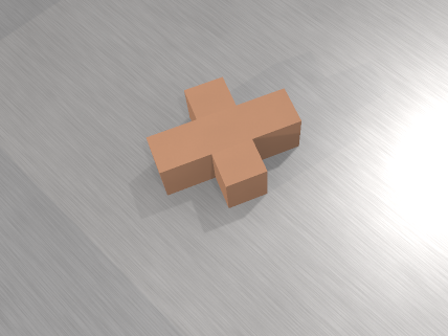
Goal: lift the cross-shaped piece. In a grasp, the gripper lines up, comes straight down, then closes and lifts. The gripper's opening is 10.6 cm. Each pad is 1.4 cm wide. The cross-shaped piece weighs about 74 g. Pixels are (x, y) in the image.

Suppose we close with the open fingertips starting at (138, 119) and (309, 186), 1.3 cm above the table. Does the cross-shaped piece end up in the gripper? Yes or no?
Yes
